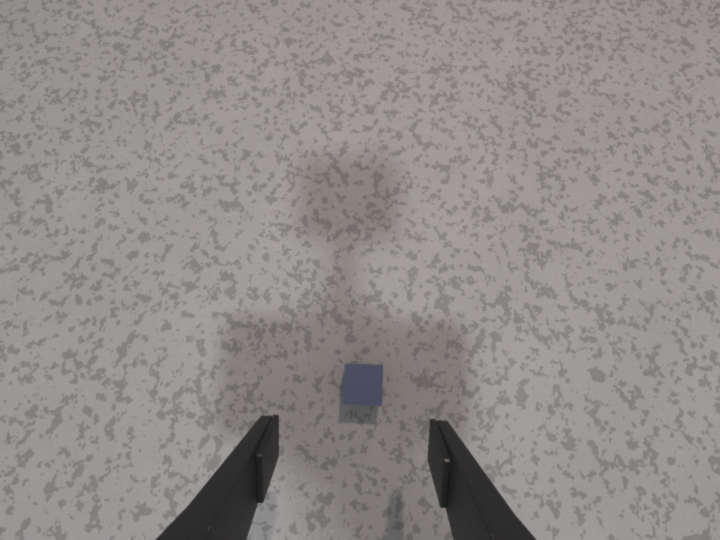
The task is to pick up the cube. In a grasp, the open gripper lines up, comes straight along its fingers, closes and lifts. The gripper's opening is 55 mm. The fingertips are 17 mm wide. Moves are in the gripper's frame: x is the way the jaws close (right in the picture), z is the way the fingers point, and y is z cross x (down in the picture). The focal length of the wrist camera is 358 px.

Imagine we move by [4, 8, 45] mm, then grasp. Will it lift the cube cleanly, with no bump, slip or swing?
No.

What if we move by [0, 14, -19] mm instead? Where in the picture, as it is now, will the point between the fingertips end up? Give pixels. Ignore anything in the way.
[351, 513]

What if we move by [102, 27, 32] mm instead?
[569, 454]

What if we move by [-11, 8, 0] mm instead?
[322, 456]

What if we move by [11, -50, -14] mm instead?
[393, 317]
